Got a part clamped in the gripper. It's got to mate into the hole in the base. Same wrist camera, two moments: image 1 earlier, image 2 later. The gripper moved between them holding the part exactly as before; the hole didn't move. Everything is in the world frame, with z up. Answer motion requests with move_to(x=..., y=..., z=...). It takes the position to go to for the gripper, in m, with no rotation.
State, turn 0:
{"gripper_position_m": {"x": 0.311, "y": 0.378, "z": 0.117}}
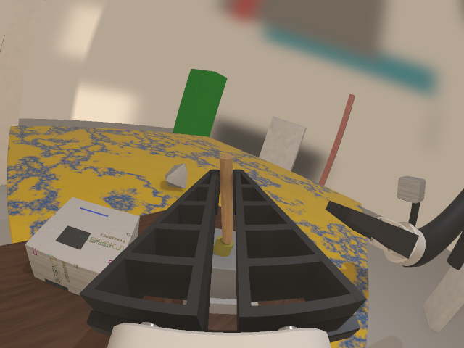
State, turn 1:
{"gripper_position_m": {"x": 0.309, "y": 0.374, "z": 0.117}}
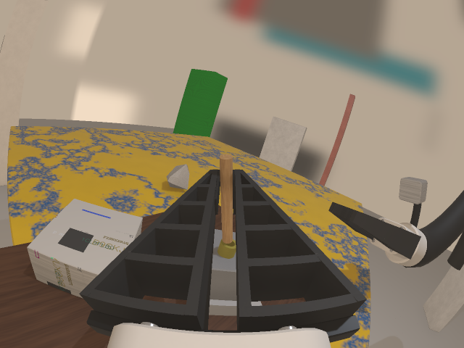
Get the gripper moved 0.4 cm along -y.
move_to(x=0.309, y=0.370, z=0.117)
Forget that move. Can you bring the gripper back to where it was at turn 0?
move_to(x=0.311, y=0.378, z=0.117)
